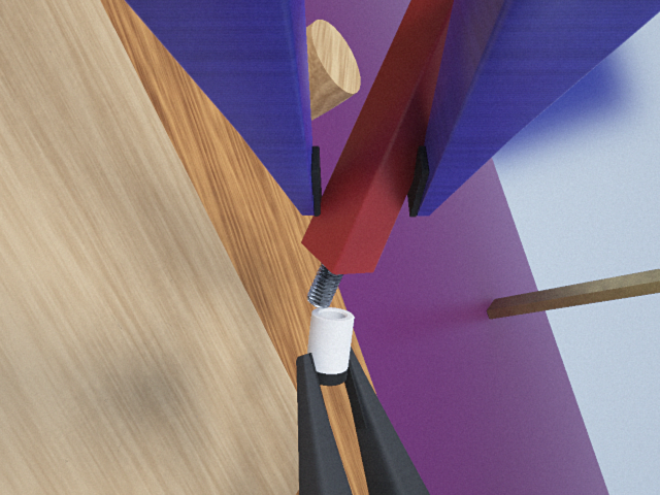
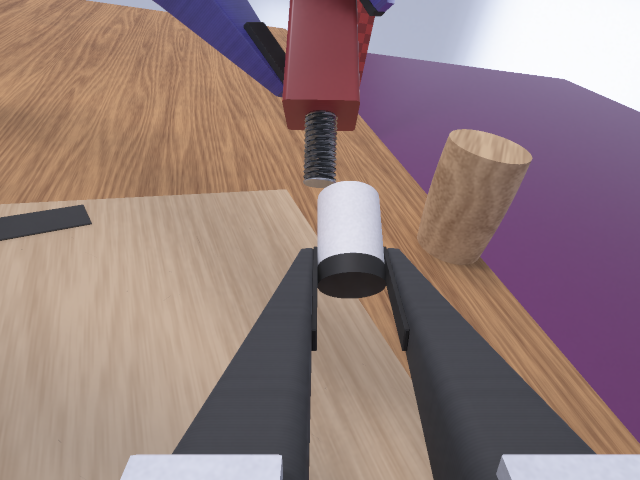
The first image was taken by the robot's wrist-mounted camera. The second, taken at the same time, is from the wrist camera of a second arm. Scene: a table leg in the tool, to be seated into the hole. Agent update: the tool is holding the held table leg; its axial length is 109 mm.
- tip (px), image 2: (319, 184)
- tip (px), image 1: (317, 301)
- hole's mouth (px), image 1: (332, 313)
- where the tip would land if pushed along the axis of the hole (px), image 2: (319, 200)
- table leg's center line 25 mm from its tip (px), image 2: (321, 103)
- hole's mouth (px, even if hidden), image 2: (348, 198)
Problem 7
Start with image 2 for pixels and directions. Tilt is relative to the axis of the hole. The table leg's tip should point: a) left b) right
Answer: b
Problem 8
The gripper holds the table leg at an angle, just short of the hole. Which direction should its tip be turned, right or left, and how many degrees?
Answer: Right, 2 degrees
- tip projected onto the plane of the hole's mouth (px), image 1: (316, 315)
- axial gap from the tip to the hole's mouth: 6 mm
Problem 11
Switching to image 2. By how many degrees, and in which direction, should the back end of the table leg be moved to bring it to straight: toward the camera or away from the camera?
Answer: 21°, away from the camera
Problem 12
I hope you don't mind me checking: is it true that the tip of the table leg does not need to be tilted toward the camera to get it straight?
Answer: No
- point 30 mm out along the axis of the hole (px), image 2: (345, 121)
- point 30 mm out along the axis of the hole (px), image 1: (341, 241)
